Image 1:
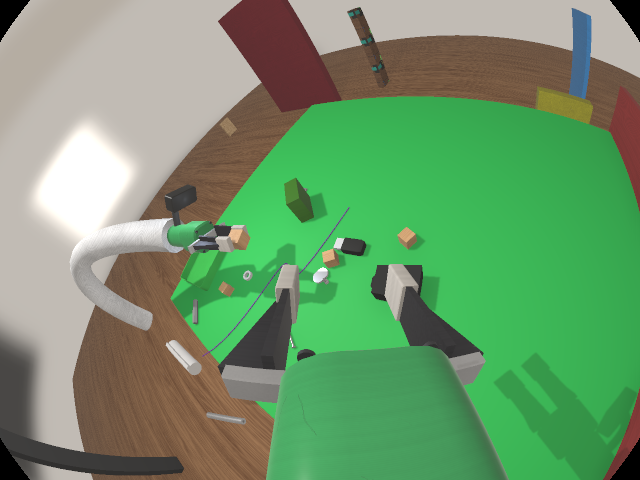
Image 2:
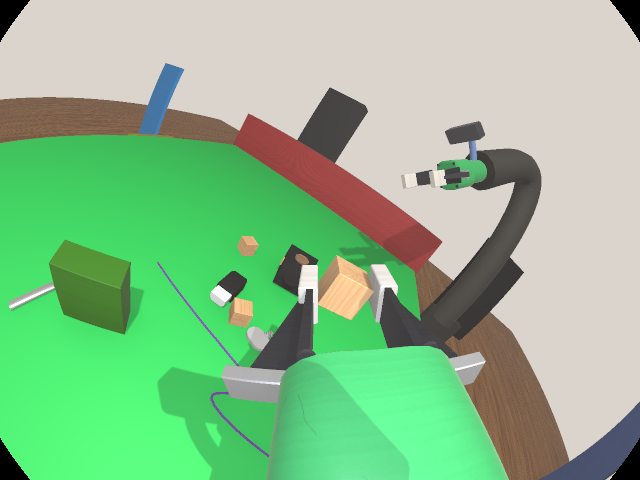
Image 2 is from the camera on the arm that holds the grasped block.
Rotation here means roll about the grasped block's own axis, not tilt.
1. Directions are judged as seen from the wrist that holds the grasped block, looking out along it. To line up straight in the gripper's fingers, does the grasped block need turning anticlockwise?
Yes
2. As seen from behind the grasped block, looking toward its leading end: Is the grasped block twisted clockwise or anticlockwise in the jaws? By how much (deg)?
Clockwise, 31 deg
